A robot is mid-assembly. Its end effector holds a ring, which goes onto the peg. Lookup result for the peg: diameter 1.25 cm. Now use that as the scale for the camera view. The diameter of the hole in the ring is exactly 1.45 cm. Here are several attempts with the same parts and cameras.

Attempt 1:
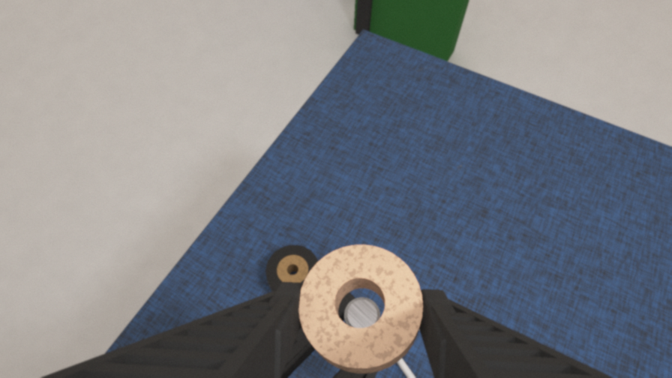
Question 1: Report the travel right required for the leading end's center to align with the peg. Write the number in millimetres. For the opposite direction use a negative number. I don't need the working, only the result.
+0.4
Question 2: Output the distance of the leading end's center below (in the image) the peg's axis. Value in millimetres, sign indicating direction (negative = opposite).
+2.9
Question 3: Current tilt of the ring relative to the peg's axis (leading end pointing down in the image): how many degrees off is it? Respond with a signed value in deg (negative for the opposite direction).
+2
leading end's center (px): [361, 311]
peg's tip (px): [362, 314]

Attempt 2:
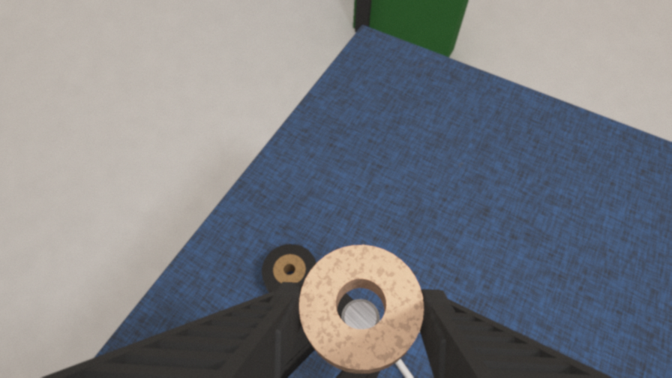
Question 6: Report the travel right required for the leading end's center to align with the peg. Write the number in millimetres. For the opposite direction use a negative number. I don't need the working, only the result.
0.0
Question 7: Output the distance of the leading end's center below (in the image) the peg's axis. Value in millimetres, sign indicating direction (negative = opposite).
-0.2
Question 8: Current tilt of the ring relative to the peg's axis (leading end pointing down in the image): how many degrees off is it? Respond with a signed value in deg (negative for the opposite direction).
0
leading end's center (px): [360, 311]
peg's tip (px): [360, 317]

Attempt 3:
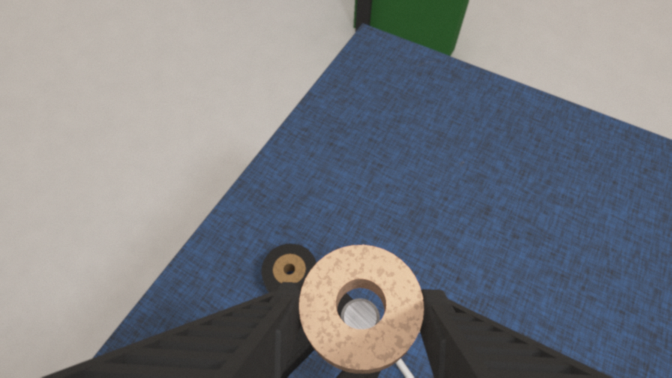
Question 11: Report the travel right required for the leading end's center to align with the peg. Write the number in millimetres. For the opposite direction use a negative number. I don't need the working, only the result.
-0.1
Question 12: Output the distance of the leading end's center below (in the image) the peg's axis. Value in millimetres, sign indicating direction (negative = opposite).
-0.7
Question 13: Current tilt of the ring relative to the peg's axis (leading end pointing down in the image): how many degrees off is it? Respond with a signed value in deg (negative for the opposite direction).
0
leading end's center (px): [360, 311]
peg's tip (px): [360, 317]

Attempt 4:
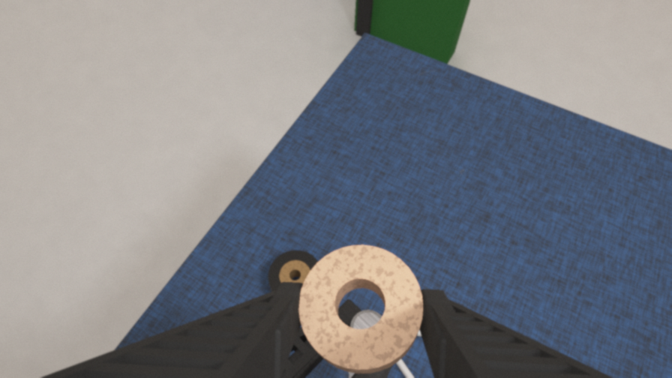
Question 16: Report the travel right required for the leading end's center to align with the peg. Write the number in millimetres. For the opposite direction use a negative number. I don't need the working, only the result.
+2.5
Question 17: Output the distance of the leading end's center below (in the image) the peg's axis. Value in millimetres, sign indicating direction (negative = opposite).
-1.2
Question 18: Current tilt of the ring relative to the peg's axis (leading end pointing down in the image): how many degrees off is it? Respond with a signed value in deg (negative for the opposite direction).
0
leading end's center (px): [361, 311]
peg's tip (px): [368, 327]

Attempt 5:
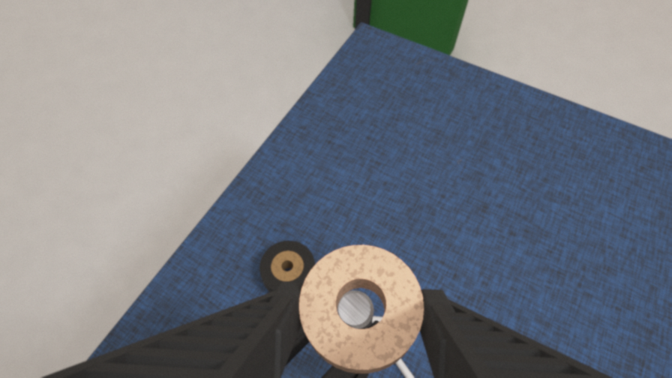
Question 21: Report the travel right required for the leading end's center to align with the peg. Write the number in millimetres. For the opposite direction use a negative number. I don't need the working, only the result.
-1.9
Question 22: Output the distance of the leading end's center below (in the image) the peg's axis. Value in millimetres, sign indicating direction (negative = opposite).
+2.2
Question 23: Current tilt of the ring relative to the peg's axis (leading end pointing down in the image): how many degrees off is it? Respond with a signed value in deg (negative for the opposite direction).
0
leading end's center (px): [360, 311]
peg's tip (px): [354, 308]
